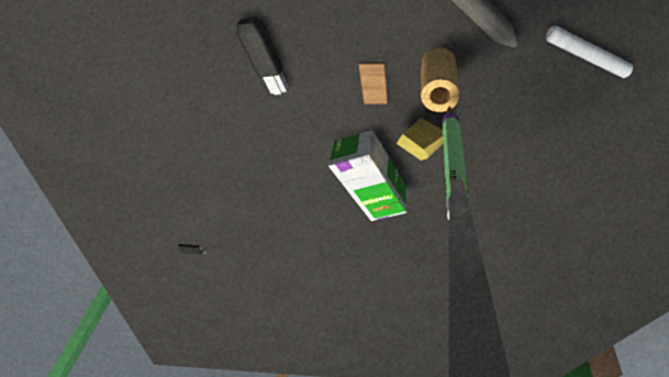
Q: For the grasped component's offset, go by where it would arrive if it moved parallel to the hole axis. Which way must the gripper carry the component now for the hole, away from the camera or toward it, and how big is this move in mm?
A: Toward the camera, 6 mm.
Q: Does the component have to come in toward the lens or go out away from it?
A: in
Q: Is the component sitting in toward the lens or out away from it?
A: out
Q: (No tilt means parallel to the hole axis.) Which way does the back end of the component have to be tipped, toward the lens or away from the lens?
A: Away from the lens
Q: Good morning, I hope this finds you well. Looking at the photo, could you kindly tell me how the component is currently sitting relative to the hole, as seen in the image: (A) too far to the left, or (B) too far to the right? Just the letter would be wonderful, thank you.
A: B
